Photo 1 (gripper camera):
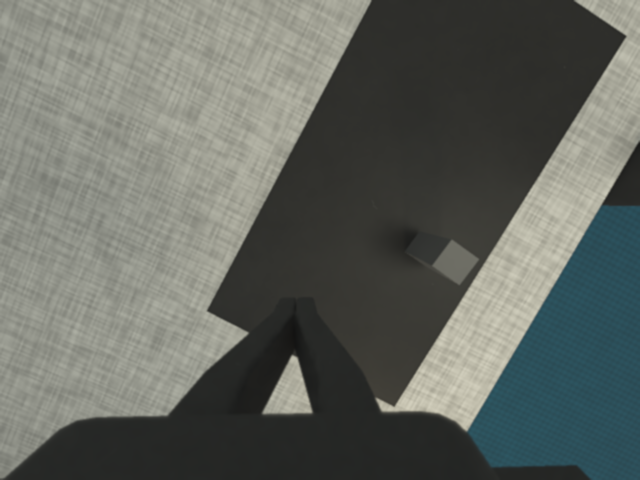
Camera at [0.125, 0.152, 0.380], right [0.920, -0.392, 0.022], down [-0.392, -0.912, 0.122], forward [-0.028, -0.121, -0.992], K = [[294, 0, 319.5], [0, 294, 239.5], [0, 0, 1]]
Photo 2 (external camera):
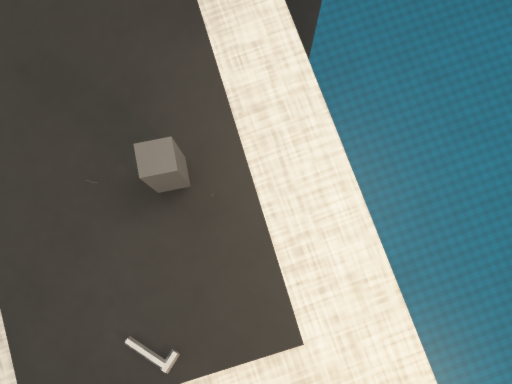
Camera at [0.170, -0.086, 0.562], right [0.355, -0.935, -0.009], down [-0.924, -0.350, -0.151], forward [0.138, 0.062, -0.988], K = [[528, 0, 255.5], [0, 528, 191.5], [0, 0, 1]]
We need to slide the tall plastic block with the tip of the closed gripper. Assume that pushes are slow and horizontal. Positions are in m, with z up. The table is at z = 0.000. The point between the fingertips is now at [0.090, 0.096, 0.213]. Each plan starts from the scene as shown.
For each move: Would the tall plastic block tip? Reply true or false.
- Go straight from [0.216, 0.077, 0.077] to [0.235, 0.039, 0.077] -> true
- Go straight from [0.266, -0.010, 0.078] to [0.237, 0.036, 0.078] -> true
